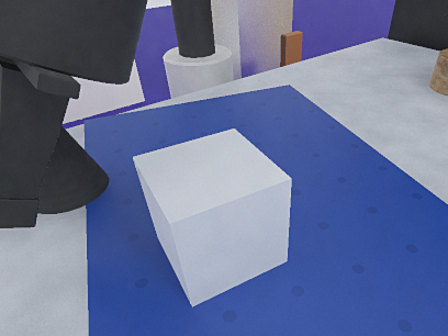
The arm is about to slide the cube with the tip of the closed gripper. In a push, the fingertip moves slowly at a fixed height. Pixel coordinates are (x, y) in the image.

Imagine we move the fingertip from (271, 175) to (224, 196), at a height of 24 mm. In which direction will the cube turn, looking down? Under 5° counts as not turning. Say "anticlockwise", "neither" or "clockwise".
anticlockwise
